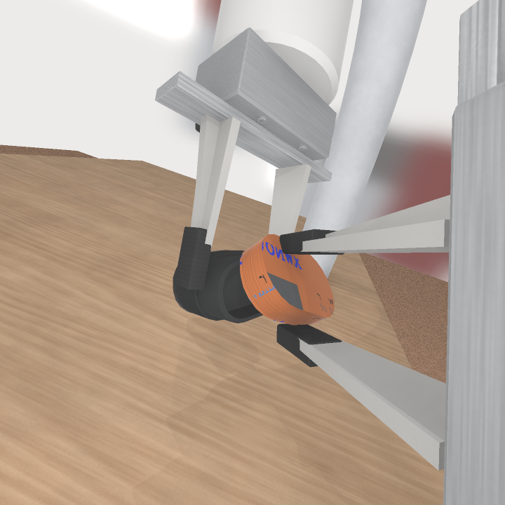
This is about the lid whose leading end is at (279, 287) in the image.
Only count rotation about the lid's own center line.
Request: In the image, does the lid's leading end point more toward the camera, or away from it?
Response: Away
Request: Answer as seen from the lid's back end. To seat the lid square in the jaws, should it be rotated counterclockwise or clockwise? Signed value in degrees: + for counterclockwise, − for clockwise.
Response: 20
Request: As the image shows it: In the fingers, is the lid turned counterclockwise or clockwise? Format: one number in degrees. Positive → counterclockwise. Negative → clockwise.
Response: -20
